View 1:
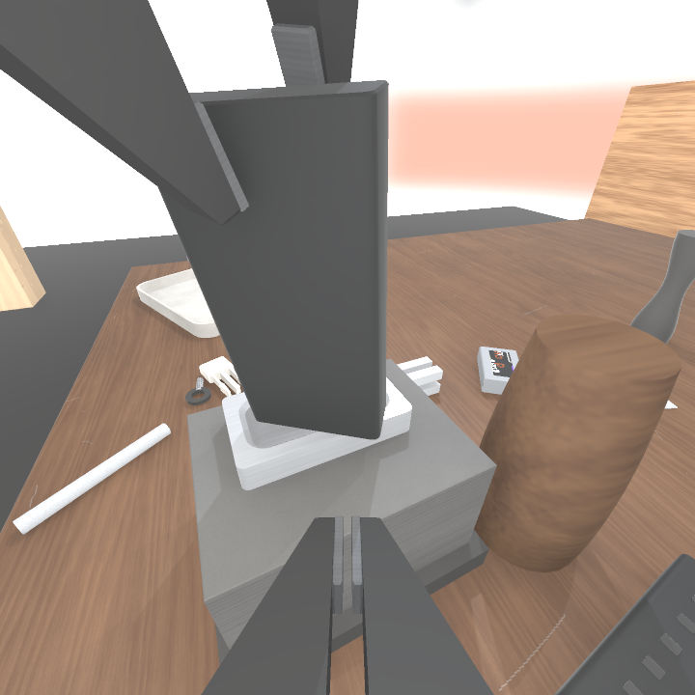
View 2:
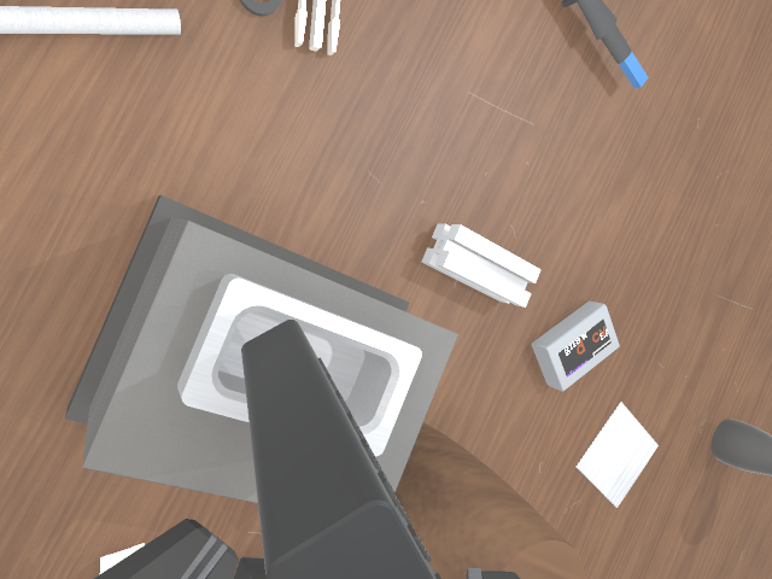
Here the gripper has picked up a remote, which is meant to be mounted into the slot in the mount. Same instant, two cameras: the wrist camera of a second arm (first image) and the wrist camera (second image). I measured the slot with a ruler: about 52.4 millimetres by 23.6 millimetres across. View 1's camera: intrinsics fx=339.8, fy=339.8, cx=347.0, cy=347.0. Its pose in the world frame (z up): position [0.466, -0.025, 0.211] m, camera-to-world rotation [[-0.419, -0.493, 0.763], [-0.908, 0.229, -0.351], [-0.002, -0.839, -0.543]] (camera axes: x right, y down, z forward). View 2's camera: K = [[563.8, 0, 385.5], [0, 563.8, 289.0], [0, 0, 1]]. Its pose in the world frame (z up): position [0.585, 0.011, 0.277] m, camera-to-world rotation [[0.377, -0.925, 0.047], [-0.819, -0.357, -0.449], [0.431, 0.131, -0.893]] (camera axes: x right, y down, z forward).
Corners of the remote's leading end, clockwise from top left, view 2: (240,347), (293,317), (363,442), (315,471)
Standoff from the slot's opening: 2 mm
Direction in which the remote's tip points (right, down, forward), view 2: [-0.27, -0.19, 0.94]
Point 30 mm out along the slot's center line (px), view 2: (350,406)
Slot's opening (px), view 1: (315,403)

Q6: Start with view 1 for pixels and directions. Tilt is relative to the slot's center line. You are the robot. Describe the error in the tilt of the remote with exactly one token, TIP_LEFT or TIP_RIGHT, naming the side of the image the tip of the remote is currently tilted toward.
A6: TIP_RIGHT

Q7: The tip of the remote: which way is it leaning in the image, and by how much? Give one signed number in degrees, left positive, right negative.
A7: -5°
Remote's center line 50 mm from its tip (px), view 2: (337,486)
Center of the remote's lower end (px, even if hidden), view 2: (304,397)

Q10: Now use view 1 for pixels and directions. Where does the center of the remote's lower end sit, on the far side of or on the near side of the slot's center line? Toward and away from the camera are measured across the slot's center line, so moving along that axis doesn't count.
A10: Near side
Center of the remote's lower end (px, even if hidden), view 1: (320,411)

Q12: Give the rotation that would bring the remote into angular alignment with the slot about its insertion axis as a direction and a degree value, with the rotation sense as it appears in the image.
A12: anticlockwise 38 deg

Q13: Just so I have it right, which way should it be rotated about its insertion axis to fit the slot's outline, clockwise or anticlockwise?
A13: Anticlockwise
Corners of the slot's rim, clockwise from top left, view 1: (241,404), (362,370), (389,403), (254,448)

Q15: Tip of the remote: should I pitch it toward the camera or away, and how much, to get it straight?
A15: Toward, 9°

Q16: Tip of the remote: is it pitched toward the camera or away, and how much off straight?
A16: Away, 9°
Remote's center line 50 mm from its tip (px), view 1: (297,297)
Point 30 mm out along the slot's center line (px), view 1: (311,337)
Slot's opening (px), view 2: (312,374)

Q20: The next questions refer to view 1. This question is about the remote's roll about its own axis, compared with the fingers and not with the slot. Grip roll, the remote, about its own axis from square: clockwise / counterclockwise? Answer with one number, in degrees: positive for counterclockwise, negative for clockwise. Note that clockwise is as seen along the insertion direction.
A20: 26
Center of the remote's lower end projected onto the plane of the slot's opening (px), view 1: (320,415)
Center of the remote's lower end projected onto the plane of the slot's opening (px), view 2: (302,395)

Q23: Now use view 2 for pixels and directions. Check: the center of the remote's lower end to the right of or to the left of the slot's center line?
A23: Left

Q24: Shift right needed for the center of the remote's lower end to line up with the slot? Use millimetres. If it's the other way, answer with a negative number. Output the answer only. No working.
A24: 3

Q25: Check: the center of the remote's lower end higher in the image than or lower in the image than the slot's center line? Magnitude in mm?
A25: Lower, 6 mm

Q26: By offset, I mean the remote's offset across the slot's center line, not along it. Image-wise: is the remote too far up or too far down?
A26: Too far down
